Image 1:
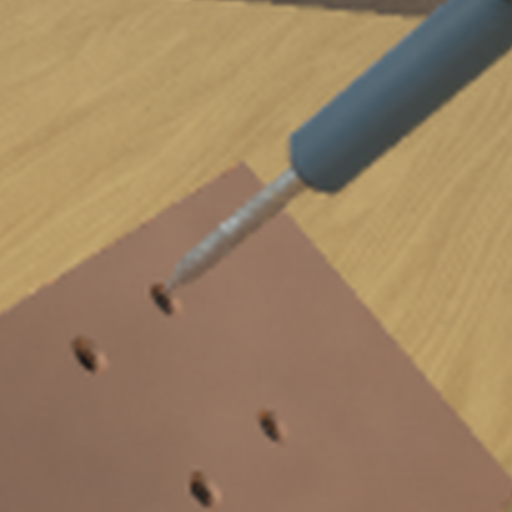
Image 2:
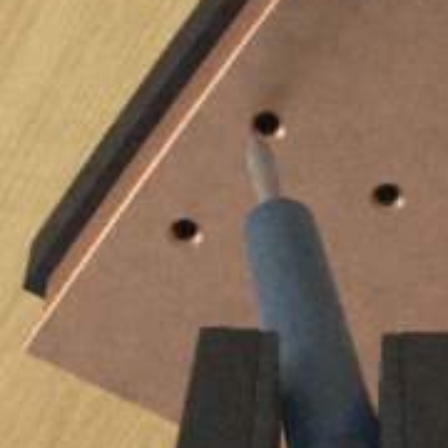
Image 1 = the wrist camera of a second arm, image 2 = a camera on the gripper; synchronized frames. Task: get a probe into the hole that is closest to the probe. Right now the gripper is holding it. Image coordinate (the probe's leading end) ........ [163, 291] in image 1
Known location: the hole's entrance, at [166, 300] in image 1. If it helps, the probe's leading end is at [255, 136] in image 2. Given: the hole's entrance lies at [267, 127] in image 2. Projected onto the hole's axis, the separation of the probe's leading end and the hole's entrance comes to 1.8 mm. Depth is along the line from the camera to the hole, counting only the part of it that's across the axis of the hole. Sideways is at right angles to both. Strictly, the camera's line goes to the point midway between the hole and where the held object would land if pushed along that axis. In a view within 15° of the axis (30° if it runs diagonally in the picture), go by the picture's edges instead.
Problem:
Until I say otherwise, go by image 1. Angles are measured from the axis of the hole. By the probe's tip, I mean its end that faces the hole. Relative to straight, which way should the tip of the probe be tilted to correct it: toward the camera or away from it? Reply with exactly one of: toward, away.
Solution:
away
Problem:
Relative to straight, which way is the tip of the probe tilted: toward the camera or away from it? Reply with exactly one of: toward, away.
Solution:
toward
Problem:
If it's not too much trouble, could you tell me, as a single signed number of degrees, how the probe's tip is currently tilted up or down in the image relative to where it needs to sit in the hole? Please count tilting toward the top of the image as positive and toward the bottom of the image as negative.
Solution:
+3°
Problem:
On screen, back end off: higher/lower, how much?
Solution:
Lower, 3°
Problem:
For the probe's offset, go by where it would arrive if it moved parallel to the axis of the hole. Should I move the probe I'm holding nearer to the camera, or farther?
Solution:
I should move it farther.
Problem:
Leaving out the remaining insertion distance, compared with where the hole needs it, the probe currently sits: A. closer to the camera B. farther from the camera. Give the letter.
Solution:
A
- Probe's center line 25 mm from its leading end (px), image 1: [271, 199]
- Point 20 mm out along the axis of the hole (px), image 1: [244, 227]
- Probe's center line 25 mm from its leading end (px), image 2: [272, 202]
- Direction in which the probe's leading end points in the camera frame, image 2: [-0.17, -0.58, 0.80]
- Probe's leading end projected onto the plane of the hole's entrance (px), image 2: [254, 131]
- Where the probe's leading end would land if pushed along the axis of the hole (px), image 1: [156, 297]
